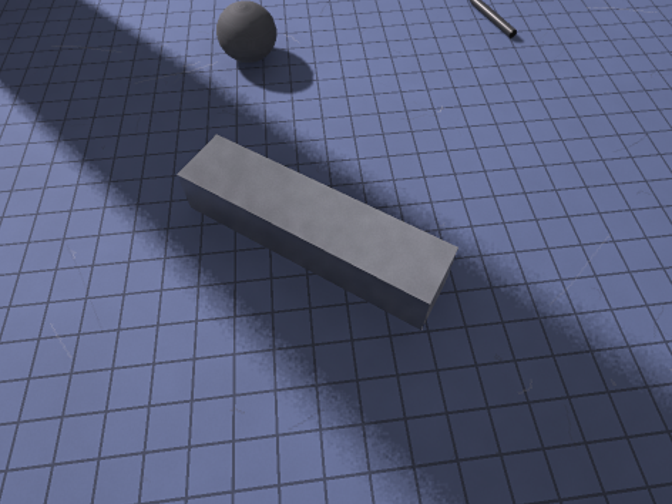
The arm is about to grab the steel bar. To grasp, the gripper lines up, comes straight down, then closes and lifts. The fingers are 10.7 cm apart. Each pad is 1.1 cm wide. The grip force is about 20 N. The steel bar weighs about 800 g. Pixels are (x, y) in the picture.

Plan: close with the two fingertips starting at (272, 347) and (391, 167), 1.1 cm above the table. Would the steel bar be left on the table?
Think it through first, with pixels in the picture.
Way in: clear.
The fingers overlap it by 1.6 cm from their tips.
Width at the pads: 2.9 cm
Once gripped, the pads press on it head-on.
Weight: about 800 g
Center of mass: (311, 225), 1.6 cm horizontally from the middle of where it's gripped
The pads can hold that.
Answer: No
